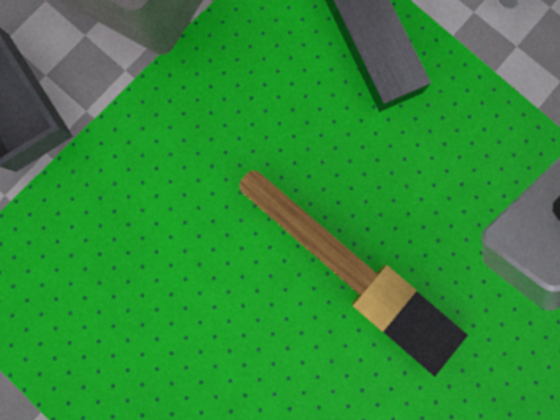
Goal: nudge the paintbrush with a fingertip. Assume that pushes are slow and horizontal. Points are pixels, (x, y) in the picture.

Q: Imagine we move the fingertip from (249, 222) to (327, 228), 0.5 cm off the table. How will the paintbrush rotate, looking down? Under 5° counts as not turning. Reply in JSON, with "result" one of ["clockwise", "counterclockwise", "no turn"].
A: {"result": "clockwise"}
